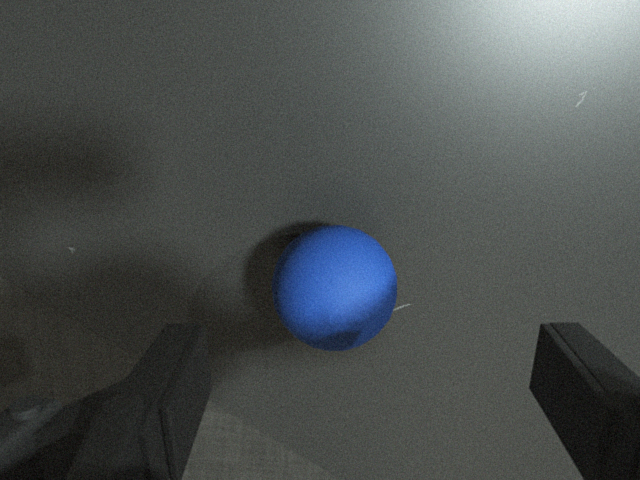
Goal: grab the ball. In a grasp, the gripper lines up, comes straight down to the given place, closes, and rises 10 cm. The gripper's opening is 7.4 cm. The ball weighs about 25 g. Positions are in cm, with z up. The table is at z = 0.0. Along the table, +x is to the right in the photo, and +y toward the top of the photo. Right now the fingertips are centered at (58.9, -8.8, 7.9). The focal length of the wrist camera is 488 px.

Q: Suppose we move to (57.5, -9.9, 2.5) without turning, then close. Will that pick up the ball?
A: Yes.

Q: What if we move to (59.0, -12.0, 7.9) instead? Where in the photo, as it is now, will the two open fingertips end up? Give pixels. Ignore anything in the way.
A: (224, 464) and (518, 464)

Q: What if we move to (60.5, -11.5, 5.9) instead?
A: (288, 397) and (548, 397)

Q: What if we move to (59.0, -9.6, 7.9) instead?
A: (217, 386) and (533, 385)

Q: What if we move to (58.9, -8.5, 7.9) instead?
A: (208, 345) and (535, 344)

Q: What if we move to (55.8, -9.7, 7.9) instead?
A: (83, 389) and (396, 388)

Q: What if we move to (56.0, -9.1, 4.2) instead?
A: (143, 294) and (387, 293)

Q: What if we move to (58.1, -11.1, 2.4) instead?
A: (227, 321) and (437, 320)

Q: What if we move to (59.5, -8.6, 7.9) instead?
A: (233, 351) and (560, 350)
